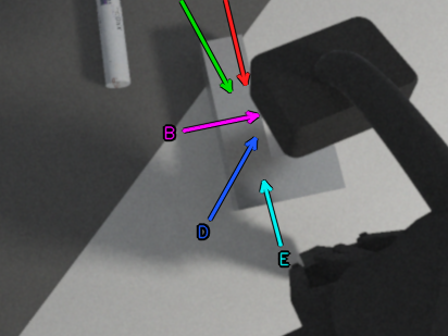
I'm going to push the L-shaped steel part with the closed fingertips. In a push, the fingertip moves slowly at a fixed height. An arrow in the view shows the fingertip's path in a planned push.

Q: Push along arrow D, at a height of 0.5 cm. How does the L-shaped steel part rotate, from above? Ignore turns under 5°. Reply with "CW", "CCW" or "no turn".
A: CCW
